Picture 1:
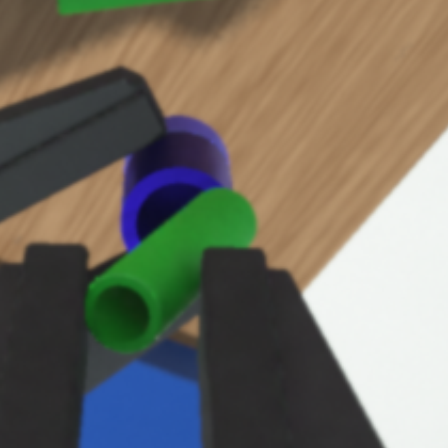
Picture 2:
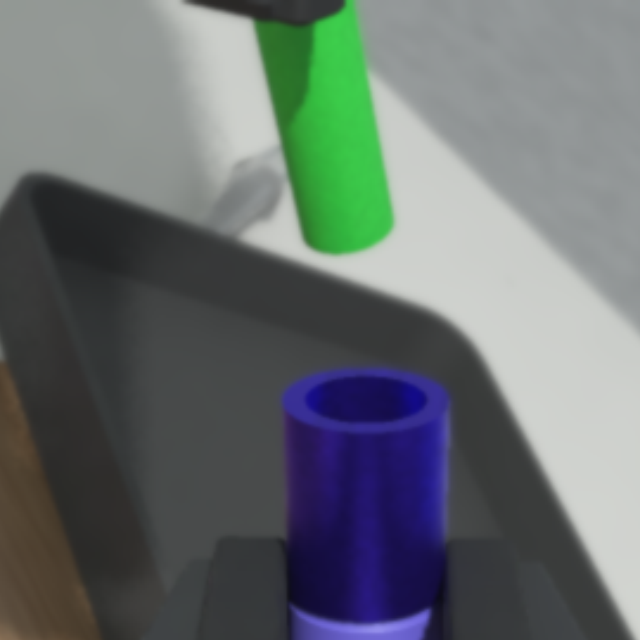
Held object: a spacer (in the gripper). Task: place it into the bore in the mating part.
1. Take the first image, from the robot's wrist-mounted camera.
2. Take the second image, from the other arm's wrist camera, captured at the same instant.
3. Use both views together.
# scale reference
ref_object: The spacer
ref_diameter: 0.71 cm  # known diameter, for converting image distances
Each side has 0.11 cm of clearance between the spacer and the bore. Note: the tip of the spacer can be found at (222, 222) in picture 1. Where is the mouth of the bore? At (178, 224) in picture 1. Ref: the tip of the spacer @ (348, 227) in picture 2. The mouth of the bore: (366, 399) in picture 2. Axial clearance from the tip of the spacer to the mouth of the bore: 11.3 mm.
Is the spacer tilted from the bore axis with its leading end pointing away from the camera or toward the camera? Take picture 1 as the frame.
Away
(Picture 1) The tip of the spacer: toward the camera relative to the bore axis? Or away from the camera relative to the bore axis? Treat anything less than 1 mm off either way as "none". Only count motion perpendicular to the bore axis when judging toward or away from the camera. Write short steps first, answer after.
Picture 1: leading end at (222, 222), bore at (178, 224)
Picture 2: leading end at (348, 227), bore at (366, 399)
Let g be the gap along the axis, d the offset away from picture 1's camera, and s the offset to the right in picture 1
s ≈ 4.5 mm
In picture 1 it looks 0.0 mm out along the axis: 0.3 g + 0.95 d - 0.04 s = 0.0
In picture 2 it looks 12.5 mm out along the axis: 0.92 g - 0.15 d + 0.35 s = 12.5
Solving: g = 11.3 mm, d = -3.4 mm
=> Toward
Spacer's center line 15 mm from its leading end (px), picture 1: (176, 264)
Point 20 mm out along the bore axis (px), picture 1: (181, 286)
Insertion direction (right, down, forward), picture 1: [0.01, -0.37, 0.93]
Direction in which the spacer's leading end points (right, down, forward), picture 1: [0.33, -0.33, 0.89]
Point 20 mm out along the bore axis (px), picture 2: (366, 127)
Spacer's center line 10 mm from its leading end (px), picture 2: (323, 105)
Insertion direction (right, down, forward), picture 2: [-0.01, 0.85, 0.52]
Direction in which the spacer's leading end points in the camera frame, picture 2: [0.16, 0.67, 0.73]
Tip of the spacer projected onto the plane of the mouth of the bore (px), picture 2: (348, 371)
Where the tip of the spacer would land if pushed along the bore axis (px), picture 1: (218, 190)
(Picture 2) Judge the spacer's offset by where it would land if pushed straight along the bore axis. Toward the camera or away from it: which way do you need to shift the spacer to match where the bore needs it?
Toward
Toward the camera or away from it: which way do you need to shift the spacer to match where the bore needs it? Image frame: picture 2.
Toward
